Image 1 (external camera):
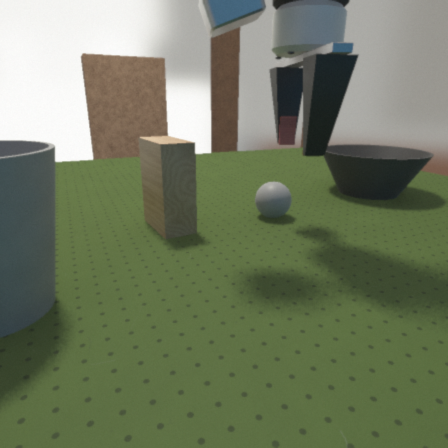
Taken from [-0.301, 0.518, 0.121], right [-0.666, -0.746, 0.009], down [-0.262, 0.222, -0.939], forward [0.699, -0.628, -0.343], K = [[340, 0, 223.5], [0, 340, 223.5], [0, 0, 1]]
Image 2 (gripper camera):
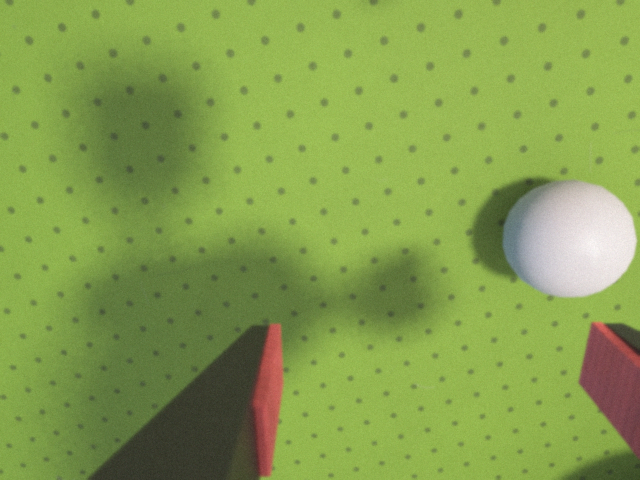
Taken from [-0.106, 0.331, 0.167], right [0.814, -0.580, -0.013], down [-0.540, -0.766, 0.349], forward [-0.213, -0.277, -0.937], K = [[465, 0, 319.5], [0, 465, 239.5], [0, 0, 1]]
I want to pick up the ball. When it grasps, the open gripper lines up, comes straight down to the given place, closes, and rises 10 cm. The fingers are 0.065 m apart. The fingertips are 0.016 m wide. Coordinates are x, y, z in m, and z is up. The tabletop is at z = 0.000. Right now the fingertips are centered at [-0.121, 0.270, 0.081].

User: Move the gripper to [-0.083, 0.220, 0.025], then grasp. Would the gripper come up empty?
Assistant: Yes.

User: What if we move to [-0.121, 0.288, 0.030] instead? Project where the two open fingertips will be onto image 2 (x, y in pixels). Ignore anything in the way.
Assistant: [262, 219] and [473, 217]

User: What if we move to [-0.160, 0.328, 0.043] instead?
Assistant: [57, 197] and [290, 194]

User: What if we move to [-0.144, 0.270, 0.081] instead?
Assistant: [204, 401] and [490, 400]

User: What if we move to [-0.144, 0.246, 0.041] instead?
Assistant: [283, 368] and [485, 367]

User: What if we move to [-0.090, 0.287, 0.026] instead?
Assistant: [348, 160] and [563, 157]

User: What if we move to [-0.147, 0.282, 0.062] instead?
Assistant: [185, 327] and [434, 326]
